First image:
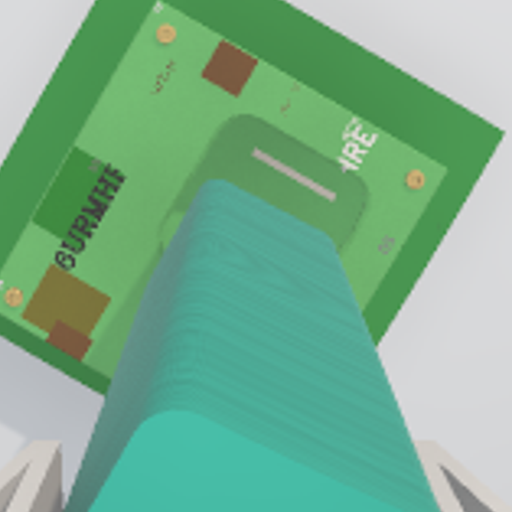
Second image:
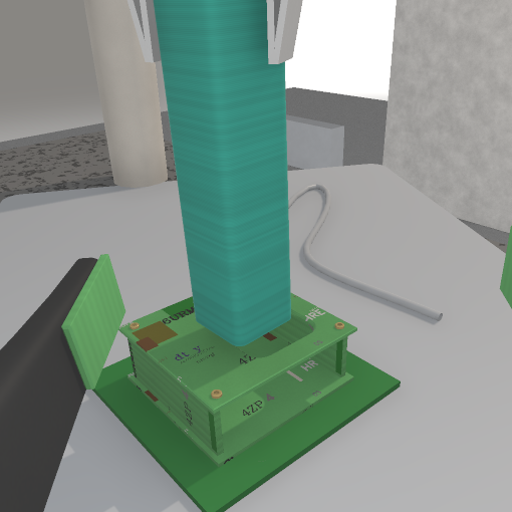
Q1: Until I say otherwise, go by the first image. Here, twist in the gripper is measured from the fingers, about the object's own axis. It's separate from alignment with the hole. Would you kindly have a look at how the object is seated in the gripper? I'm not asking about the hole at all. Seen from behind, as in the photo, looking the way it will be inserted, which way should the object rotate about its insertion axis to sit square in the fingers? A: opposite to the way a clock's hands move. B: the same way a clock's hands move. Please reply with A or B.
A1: A
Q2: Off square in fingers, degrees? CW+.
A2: +28.2°
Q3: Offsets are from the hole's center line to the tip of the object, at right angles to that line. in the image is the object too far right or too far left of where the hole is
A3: too far left
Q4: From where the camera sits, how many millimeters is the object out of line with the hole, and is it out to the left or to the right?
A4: 5 mm, to the left
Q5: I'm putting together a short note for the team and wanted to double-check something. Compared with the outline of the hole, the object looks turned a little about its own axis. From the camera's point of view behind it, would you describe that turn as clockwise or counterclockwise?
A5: Counterclockwise
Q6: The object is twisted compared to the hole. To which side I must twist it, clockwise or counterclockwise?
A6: Clockwise
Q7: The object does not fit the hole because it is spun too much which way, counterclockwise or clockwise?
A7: counterclockwise
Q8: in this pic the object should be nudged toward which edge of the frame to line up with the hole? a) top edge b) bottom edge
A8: a
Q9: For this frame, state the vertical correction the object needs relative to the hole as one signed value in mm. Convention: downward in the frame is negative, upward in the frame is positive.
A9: +9 mm
